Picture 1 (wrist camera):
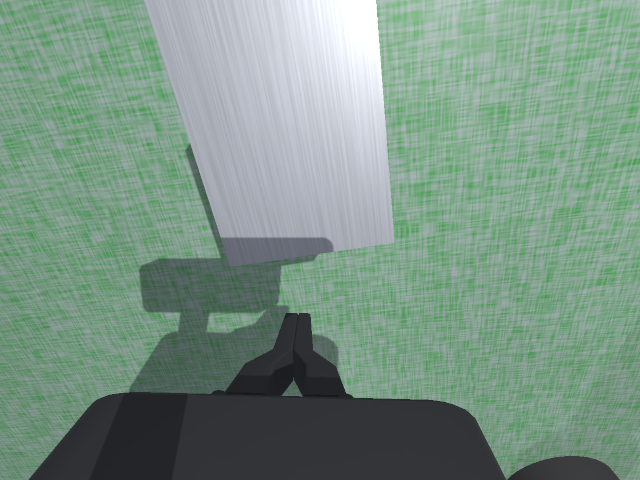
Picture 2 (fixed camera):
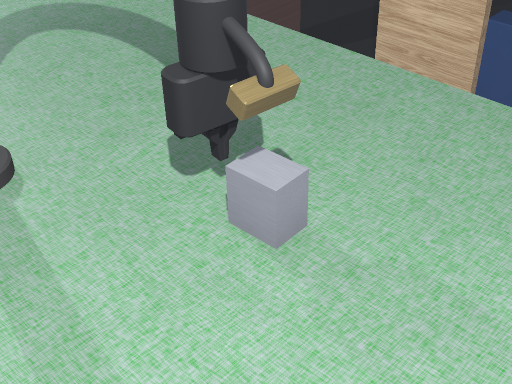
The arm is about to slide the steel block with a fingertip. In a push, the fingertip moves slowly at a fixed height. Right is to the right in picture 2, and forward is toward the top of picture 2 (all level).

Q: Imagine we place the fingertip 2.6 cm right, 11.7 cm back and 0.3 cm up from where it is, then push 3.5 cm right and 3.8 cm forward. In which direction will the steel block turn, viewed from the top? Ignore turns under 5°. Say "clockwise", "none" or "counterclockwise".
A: counterclockwise
